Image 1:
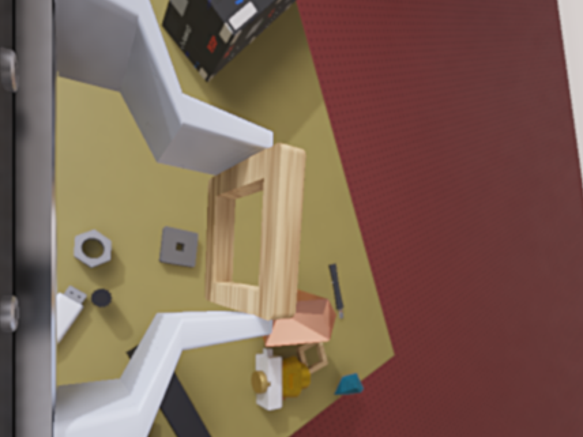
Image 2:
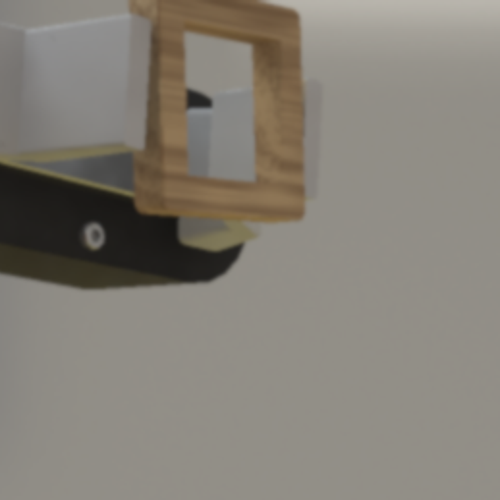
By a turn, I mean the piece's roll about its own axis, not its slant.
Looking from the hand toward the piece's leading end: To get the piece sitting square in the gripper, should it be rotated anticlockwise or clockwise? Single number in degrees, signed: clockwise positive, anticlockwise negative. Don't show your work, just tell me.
-7

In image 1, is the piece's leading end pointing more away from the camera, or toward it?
Away
